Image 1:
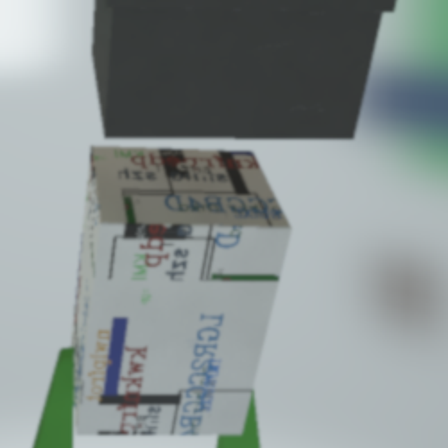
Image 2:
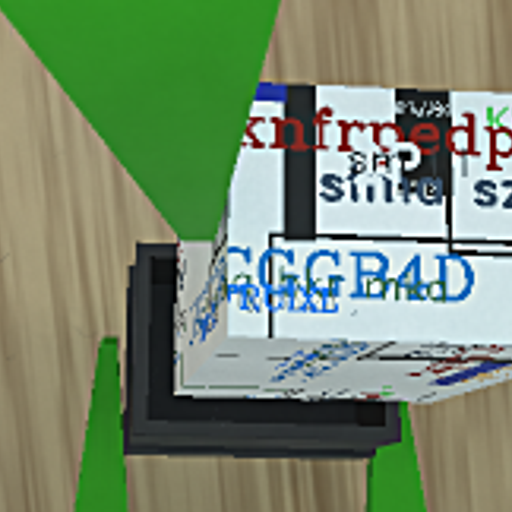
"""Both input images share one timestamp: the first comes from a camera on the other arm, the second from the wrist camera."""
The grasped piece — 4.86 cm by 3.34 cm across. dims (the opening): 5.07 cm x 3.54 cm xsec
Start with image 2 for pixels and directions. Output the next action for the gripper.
Swing the grasped piece's back end 2° left, pivoting on its tip. Shift the grasped piece 3.2 mm left and 1.4 mm down in the image. Then guide it straight in.
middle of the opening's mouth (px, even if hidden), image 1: (209, 93)
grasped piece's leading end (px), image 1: (184, 183)
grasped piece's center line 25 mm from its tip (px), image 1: (172, 255)
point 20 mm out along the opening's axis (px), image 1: (200, 159)
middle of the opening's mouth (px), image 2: (267, 340)
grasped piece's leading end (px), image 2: (302, 311)
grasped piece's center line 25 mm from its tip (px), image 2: (331, 287)
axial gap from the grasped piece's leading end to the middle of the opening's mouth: 28.7 mm
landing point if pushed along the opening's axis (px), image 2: (281, 334)
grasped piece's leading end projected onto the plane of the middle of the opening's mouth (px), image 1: (195, 90)
